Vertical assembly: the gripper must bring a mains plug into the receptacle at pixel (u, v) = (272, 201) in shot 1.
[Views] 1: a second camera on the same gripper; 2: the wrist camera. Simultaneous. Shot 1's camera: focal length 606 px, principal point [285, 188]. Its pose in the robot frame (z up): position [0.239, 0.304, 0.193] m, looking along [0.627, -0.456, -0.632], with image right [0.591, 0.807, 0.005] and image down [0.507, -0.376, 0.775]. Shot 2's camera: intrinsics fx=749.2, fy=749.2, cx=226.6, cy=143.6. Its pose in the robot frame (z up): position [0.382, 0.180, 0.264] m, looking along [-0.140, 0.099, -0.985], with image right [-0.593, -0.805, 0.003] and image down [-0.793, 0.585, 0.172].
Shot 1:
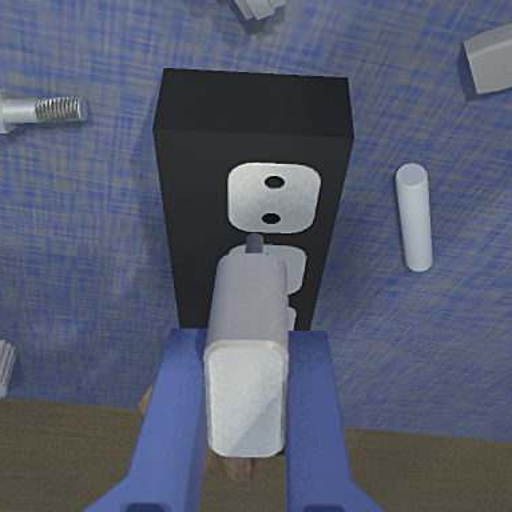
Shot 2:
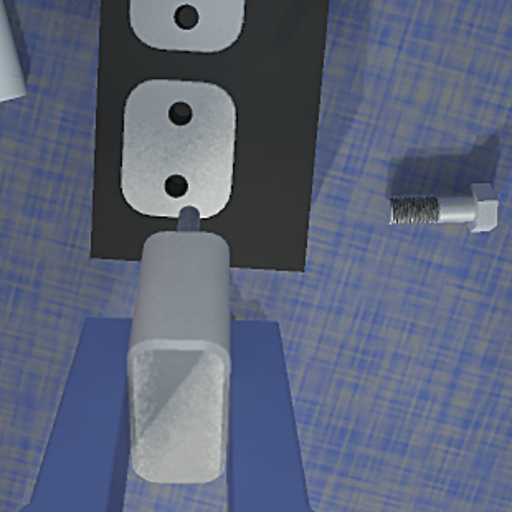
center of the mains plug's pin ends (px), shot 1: [254, 267]
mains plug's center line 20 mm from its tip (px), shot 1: [251, 319]
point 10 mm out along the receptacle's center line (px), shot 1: [272, 226]
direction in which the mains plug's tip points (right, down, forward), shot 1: [0.00, -0.51, 0.86]
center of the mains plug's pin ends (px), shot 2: [189, 248]
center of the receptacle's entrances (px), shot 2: [178, 150]
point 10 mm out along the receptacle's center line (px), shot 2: [175, 157]
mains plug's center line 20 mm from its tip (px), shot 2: [185, 313]
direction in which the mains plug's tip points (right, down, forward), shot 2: [0.00, -0.51, 0.86]
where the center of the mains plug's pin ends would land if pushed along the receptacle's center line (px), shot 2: [195, 207]
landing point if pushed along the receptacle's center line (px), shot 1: [257, 170]
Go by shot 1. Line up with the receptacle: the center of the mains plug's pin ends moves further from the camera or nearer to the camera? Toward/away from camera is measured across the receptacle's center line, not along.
further
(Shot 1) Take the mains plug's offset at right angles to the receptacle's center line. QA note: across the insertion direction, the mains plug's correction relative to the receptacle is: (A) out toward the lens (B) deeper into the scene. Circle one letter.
B
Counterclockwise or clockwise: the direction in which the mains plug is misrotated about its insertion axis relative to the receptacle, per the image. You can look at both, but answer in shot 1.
counterclockwise
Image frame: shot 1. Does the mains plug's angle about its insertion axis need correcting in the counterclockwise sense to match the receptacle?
No.
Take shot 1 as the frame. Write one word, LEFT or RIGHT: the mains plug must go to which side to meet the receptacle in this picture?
RIGHT
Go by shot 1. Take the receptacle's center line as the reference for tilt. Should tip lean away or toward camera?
toward
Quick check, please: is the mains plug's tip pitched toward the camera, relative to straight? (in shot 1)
No
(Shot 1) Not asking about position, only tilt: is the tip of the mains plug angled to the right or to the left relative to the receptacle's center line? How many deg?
1° right
